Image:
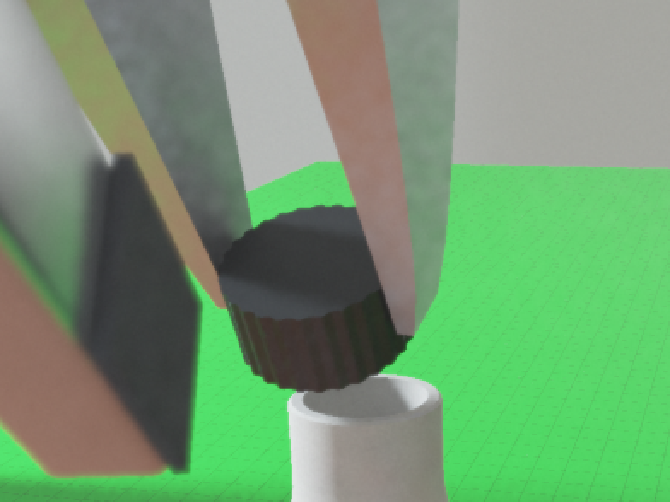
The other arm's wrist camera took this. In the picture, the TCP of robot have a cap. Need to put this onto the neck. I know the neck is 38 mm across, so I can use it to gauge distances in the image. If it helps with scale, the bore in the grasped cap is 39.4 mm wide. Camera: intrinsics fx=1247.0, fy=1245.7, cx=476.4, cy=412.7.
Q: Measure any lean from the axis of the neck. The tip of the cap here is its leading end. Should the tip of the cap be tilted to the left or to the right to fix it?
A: The tip should be tilted to the left.
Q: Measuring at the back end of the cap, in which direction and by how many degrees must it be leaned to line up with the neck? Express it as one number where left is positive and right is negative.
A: -9°
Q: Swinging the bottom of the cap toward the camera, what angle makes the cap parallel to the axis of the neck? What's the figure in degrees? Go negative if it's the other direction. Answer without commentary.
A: 24
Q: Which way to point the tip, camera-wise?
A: Toward the camera.
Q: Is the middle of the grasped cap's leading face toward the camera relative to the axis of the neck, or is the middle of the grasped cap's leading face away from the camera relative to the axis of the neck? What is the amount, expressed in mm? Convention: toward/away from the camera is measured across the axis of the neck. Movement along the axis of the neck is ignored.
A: Away, 1 mm
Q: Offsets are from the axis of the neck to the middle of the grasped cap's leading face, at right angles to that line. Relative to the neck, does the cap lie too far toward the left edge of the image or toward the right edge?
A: It lies too far toward the left edge.
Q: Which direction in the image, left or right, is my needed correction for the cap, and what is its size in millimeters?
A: Right, 8 mm
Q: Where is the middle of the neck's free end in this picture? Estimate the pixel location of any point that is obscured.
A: x=365, y=396
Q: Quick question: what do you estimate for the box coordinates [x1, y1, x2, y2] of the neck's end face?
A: [291, 373, 438, 421]
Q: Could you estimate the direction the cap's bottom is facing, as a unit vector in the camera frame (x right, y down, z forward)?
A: [0.11, 0.71, 0.70]
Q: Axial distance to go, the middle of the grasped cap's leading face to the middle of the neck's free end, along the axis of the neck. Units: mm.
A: 17 mm
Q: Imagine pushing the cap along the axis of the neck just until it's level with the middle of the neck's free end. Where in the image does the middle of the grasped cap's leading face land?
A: x=332, y=396
